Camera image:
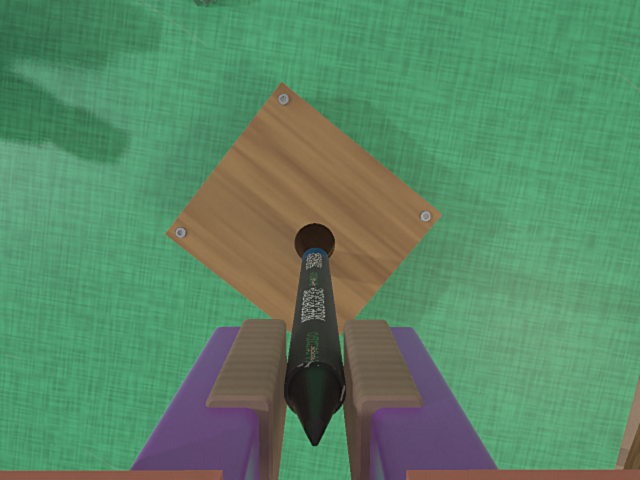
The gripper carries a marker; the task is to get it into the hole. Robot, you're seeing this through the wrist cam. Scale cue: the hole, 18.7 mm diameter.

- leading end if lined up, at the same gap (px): (314, 244)
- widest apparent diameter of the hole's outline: 41 px
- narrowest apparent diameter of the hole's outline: 40 px
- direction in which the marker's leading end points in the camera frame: [-0.01, -0.15, 0.99]
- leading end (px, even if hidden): (315, 260)

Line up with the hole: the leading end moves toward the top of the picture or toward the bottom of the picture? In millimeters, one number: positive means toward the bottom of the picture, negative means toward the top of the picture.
-7.6

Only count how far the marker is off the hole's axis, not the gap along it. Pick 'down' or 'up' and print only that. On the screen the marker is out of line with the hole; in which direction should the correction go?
up

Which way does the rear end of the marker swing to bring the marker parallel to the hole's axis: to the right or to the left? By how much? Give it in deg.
2° left

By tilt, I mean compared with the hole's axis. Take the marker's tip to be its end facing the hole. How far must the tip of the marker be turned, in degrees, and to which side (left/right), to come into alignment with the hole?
2 degrees, right
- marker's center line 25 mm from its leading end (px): (315, 272)
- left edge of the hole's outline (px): (294, 243)
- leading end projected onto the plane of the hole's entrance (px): (315, 259)

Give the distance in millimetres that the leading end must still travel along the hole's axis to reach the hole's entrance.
Unclear when looking along the axis: probably 0 to 18 mm. A side view would settle it.
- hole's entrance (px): (314, 243)

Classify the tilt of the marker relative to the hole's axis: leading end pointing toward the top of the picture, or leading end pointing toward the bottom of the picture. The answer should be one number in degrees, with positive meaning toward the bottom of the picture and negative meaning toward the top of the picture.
-2

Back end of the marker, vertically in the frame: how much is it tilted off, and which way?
2°, down
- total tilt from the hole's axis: 2°
